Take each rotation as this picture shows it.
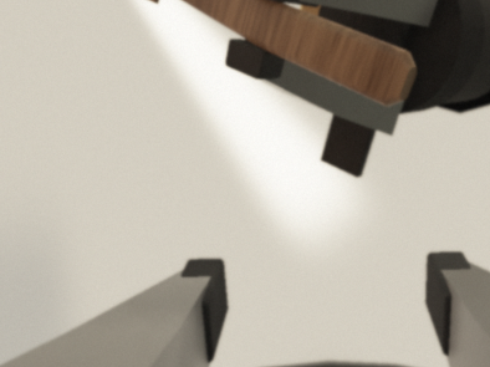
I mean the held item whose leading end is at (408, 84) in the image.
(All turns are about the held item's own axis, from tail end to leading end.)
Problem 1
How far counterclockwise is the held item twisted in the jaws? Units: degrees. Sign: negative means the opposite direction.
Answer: -6.4
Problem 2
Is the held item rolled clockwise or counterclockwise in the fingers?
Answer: clockwise
